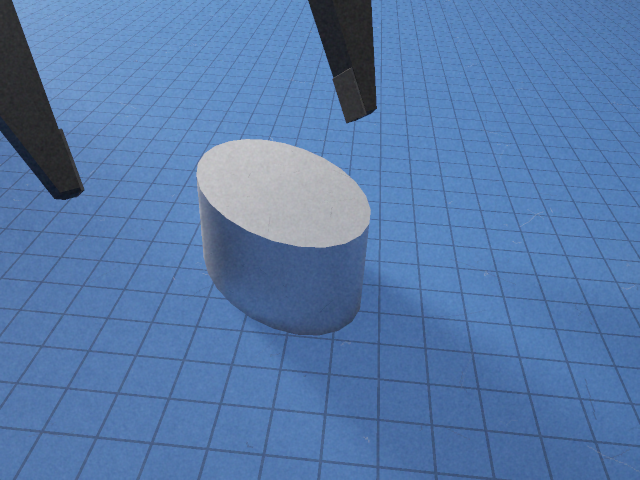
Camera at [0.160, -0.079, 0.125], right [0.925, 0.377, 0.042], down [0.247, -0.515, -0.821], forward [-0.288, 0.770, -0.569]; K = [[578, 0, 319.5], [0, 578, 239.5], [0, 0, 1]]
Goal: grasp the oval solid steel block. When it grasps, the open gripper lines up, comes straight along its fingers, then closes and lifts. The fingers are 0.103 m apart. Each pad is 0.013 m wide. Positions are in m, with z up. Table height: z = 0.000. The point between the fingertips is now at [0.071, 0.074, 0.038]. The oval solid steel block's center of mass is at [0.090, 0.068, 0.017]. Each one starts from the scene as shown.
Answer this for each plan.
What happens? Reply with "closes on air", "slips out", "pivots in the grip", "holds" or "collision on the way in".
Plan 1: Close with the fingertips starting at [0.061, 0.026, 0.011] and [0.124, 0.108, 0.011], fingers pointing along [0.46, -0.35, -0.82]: holds
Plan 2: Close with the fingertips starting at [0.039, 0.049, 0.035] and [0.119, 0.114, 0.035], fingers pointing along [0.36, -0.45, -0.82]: slips out
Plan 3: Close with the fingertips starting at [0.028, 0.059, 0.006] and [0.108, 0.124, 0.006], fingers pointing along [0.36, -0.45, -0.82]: slips out
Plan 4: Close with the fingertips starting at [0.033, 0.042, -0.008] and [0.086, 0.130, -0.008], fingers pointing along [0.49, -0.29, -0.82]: collision on the way in
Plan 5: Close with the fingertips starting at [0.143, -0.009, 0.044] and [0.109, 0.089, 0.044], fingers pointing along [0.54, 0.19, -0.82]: closes on air
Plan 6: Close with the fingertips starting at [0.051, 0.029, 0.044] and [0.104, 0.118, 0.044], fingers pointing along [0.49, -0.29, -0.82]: closes on air
